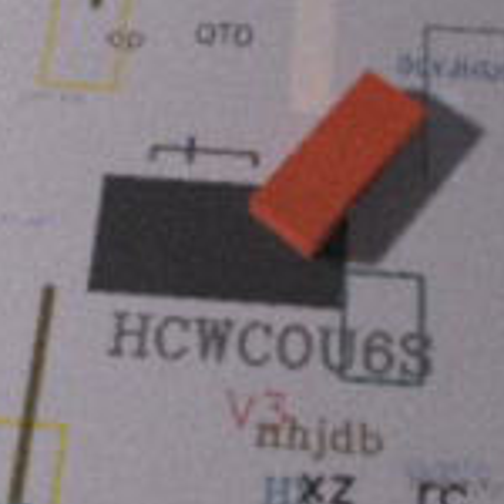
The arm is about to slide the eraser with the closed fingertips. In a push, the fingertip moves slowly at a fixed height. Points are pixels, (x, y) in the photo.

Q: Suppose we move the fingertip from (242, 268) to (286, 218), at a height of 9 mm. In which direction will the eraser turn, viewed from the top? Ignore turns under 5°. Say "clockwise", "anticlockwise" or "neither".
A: neither
